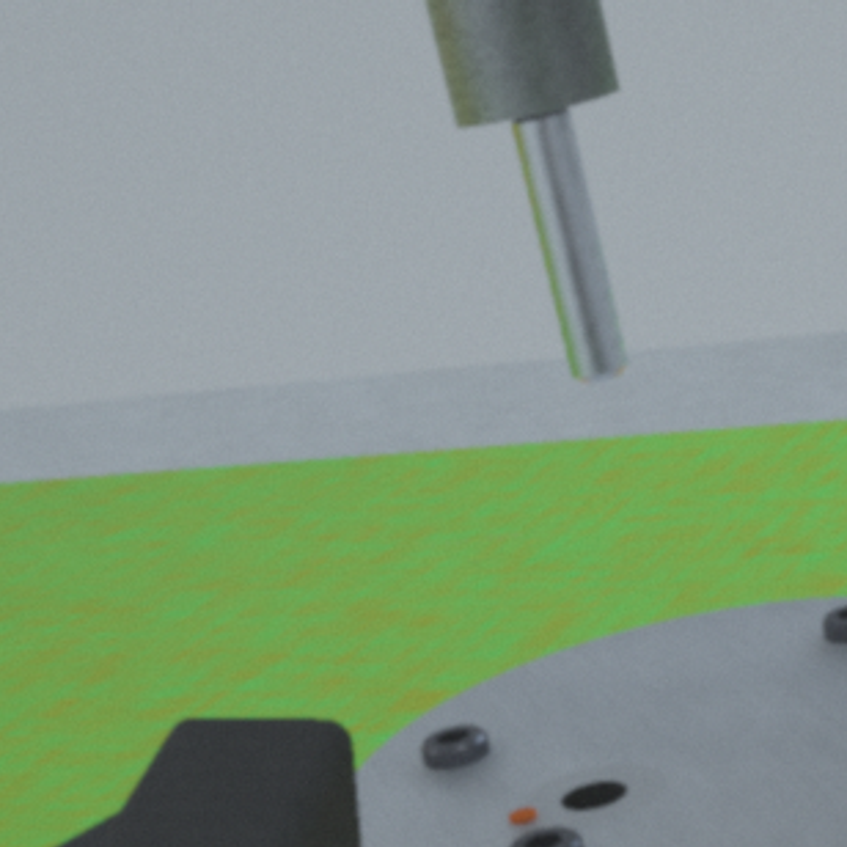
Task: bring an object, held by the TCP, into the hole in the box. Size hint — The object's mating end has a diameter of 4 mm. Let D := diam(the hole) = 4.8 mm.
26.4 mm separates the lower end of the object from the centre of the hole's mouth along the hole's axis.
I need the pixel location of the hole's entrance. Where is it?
[594, 796]

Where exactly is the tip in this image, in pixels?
[601, 377]

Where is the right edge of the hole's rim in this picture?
[627, 789]

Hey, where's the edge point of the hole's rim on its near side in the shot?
[596, 809]

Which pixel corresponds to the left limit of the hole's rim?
[560, 803]

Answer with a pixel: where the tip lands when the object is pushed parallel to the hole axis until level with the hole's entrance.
[675, 729]

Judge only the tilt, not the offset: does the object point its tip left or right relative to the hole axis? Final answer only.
Right

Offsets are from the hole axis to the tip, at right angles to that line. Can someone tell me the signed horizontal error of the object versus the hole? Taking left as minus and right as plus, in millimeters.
+6.6 mm

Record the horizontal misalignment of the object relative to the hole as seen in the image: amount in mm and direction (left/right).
6.6 mm right

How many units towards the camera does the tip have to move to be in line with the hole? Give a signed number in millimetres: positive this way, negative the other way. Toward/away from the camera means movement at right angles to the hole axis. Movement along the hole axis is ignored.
9.3

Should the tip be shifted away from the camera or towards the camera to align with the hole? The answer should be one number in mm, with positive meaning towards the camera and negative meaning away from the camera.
9.3
